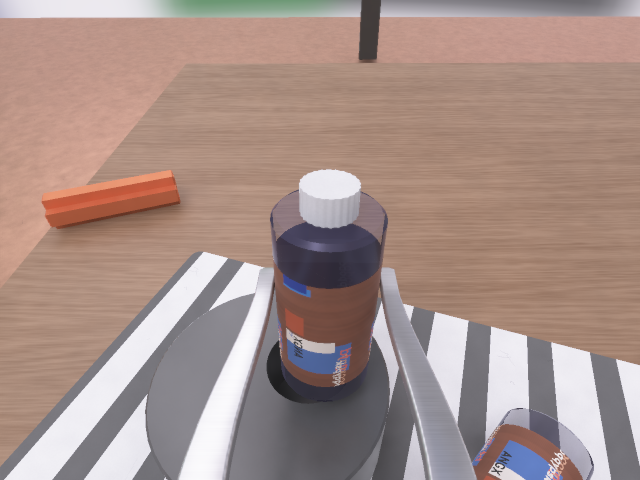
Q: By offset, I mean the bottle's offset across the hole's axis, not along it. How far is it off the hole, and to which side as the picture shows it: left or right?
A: 8.2 mm to the right
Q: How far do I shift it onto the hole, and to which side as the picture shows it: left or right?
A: 8.2 mm to the left
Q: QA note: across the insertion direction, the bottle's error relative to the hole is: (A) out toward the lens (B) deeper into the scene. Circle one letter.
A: A
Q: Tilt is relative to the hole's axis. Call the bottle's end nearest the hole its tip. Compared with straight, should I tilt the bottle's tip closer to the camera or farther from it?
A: Farther from the camera.
